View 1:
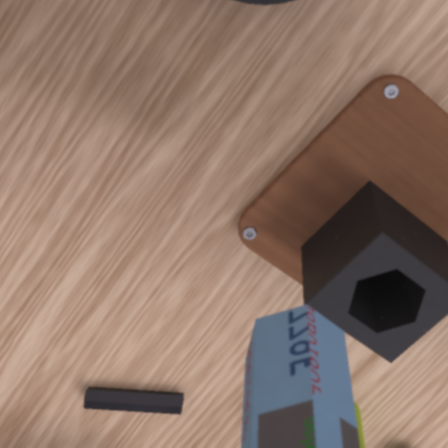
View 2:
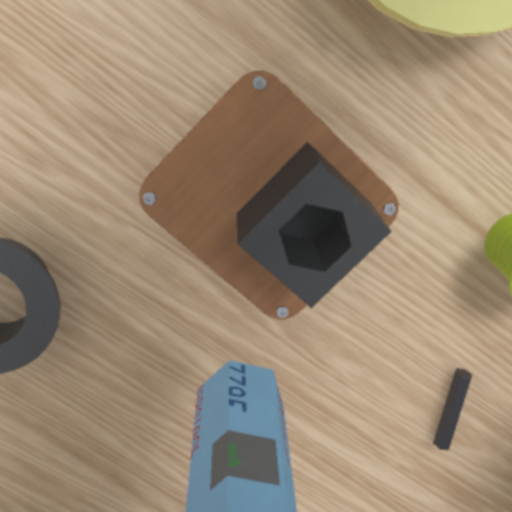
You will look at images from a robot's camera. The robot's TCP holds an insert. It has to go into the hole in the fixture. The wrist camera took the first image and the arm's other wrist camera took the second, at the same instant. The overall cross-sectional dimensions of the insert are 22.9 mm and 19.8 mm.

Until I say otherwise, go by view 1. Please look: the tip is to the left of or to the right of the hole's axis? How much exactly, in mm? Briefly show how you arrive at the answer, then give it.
Tip at (294, 345), hole at (386, 301)
Gap along the axis ≈ 42.3 mm
Pushed straight in, it lands at (292, 237)
Its miss has a component of 85.9 px left
Scale that way ≈ 3.52 px/mm
Offset = 85.9 / 3.52 = 24.4 mm
Final answer: Left, 24.4 mm
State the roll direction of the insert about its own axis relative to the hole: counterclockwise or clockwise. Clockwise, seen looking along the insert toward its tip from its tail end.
Clockwise
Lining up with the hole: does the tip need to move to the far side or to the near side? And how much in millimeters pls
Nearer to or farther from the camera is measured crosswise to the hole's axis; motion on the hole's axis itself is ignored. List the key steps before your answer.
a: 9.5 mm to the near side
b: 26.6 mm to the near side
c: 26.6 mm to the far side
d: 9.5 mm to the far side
View 1: tip at (294, 345), hole at (386, 301)
View 2: tip at (241, 398), hole at (315, 238)
Let g be the gap along the axis, d the offset away from view 1's camera, and s the offset to the right in view 1
s ≈ -24.4 mm
In view 1 it looks 5.2 mm out along the axis: 0.64 g + 0.76 d + 0.07 s = 5.2
In view 2 it looks -32.1 mm across the axis (right is positive): 0.96 d + 0.27 s = -32.1
Solving: g = 42.4 mm, d = -26.6 mm
Final answer: c
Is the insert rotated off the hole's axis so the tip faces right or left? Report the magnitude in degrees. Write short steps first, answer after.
Tip at (294, 345)
20 mm back along its center line: (297, 416)
If it were straight, that would be at (296, 417)
The difference has a component of 1.3 px right
At about 5.14 px/mm, that's 1.3 / 5.14 = 0.3 mm
Its tail end leans asin(0.3 / 20) = 1° that way, so its tip points left
Final answer: Left, 1°
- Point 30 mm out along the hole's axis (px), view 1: (402, 378)
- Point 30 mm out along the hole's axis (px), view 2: (331, 279)
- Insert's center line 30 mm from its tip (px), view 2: (242, 485)
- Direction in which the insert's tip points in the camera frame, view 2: [-0.06, -0.26, 0.96]
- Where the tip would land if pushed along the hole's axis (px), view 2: (238, 317)
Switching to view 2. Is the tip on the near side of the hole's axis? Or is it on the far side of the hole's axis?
Far side
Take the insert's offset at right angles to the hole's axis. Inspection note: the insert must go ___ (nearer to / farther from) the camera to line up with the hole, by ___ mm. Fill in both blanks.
Nearer to, 22.0 mm
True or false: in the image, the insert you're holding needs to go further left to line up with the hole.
False
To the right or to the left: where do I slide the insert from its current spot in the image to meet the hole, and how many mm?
To the right, 28.5 mm
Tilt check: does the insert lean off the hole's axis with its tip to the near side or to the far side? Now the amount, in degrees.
Far side, 1°
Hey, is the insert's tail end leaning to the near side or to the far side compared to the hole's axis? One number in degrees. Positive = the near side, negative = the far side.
1
